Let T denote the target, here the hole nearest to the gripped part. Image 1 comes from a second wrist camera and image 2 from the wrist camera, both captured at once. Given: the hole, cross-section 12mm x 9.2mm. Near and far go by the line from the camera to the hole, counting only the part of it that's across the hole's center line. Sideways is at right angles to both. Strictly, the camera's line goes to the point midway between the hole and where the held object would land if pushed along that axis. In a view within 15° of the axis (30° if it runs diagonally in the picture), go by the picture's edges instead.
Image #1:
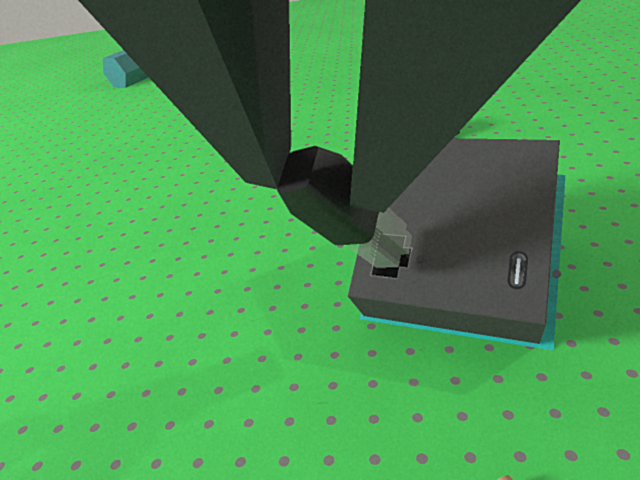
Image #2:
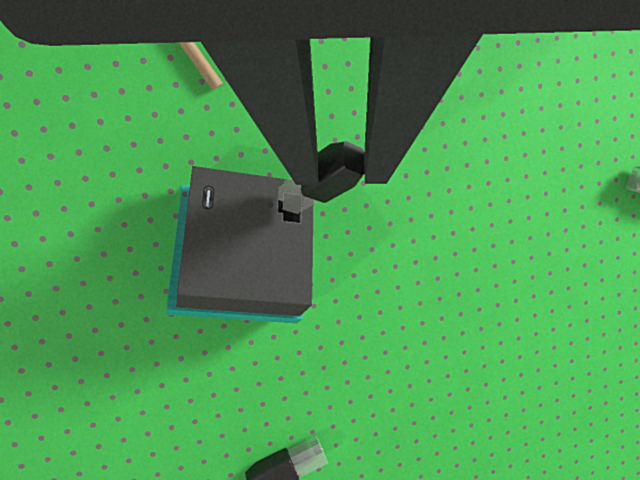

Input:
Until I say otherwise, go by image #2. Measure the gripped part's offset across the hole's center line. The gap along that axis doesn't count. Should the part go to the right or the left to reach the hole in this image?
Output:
The right
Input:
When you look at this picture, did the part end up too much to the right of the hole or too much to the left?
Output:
left
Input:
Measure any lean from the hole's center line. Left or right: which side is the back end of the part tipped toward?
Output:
Right
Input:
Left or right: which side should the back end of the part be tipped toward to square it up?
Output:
Left
